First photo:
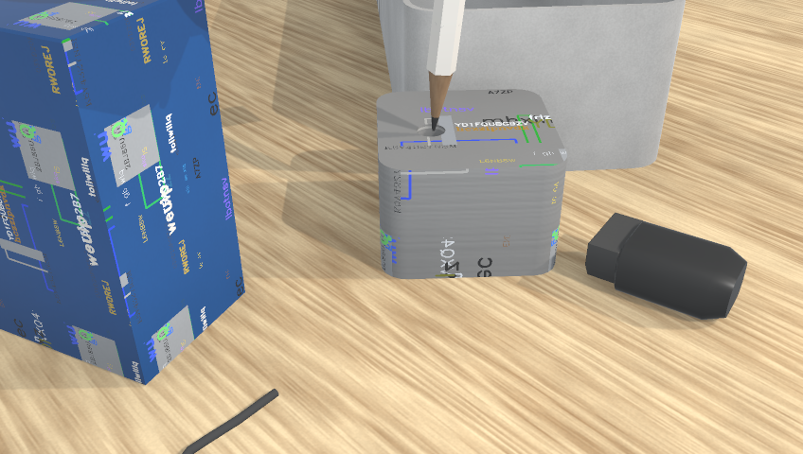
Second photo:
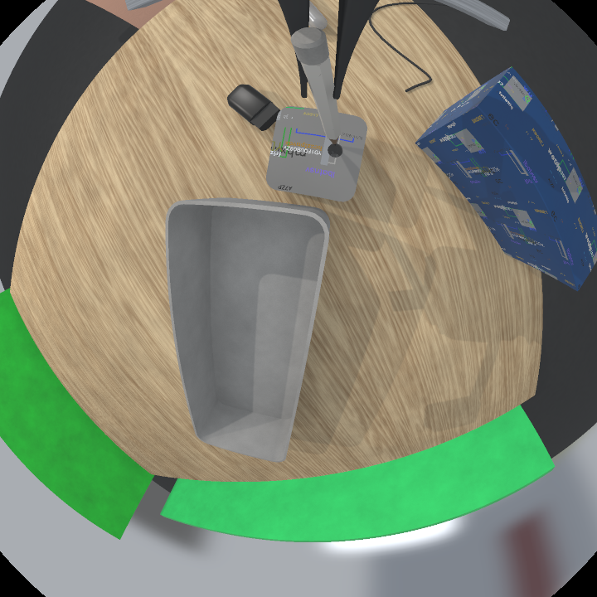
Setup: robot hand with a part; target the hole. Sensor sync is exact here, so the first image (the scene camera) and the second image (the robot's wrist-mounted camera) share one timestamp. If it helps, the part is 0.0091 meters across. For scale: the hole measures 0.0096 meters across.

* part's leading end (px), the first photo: x=433, y=130
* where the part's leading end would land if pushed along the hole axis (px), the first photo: x=433, y=134
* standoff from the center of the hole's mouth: 1.5 mm
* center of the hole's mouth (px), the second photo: x=335, y=150
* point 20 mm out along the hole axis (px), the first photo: x=431, y=72
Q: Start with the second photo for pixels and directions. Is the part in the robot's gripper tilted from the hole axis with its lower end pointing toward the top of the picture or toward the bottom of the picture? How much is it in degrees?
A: 6° down
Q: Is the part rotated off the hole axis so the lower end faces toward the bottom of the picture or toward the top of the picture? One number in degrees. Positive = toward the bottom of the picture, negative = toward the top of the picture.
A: 6
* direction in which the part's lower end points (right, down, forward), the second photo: [0.20, -0.29, 0.93]
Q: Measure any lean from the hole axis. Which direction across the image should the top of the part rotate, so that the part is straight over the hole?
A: Right
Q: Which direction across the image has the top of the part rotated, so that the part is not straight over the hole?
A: Left
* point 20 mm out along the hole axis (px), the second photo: x=335, y=143
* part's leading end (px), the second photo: x=335, y=144
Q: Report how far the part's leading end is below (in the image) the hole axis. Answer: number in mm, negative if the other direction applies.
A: -3.3
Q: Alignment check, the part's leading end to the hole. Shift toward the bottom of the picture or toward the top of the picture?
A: down
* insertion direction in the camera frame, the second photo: [0.13, -0.39, 0.91]
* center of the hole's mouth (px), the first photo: x=430, y=130
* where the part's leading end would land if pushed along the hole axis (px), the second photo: x=335, y=145
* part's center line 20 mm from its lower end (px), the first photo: x=440, y=74
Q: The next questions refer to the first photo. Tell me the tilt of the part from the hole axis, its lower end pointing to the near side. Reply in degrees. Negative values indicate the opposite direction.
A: -5
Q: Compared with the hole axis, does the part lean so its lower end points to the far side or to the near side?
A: far side
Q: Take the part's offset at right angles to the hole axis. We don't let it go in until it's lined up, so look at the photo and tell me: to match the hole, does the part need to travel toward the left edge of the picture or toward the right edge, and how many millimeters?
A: Toward the left edge, 0.9 mm
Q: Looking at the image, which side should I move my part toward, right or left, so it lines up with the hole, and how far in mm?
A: Left, 0.9 mm
